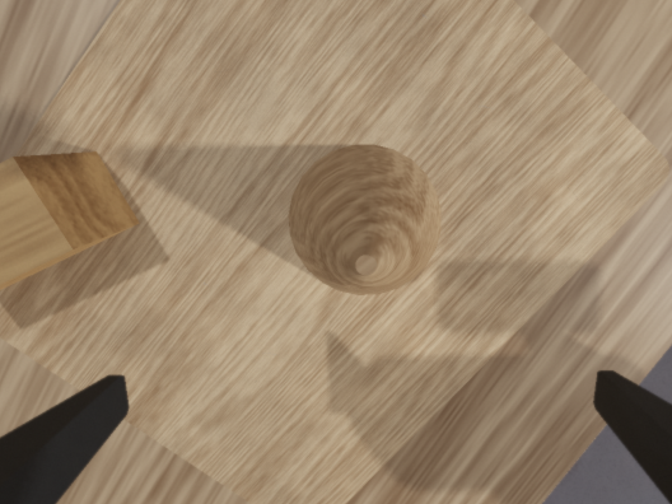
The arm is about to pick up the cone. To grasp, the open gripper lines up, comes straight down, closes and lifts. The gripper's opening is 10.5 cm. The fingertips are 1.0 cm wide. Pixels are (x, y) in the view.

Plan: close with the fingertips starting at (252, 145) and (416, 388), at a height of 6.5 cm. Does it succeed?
No.
